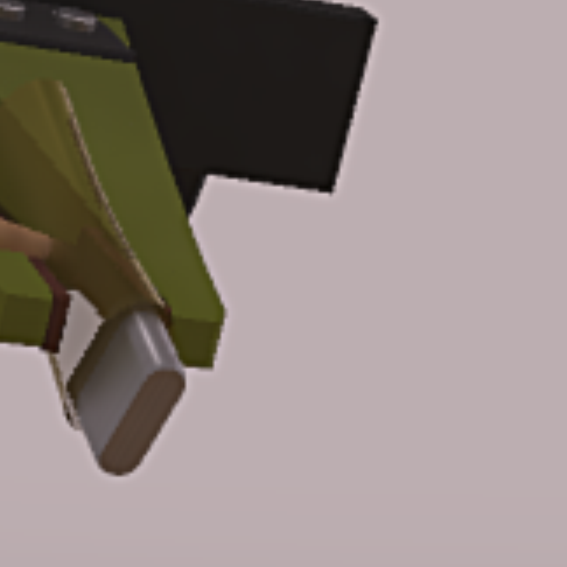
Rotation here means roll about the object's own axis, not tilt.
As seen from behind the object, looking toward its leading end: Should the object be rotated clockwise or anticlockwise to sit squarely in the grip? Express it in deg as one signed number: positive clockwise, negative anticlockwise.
12
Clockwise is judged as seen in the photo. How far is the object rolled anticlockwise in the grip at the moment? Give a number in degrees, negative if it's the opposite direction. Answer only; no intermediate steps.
-12
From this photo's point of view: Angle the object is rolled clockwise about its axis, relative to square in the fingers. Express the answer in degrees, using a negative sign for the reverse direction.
12
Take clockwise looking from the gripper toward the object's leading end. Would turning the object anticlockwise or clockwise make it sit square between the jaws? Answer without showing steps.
Clockwise
